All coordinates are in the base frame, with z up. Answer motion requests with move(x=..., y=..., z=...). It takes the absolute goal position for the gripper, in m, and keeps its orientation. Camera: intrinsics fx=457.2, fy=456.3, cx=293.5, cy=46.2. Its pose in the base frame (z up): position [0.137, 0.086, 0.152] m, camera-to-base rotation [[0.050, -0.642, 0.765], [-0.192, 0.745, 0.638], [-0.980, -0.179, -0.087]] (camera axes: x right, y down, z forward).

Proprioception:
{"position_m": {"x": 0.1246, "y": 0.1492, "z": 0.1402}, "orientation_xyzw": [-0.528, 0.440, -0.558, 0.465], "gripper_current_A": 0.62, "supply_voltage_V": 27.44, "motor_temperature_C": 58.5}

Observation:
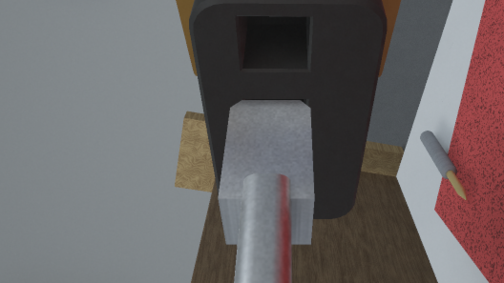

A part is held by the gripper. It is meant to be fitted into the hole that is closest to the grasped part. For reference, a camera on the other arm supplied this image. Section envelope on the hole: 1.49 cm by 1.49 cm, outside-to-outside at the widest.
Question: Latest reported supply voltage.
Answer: 27.44 V
